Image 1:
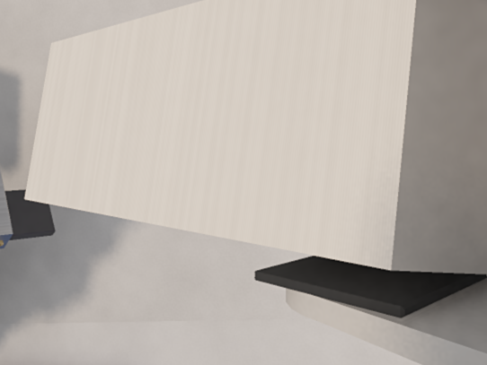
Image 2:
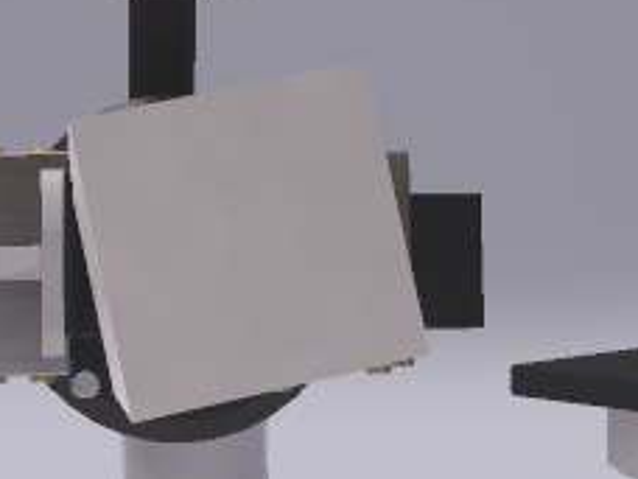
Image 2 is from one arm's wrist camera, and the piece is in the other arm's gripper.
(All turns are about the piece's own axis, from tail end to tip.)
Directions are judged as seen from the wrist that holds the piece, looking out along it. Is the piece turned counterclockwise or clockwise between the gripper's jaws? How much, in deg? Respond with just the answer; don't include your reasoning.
11° clockwise
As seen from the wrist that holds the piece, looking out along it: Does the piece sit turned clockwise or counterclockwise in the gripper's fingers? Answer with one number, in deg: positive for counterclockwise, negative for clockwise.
-11
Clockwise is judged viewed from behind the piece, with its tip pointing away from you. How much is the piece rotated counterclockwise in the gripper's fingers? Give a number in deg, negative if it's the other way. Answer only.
-11
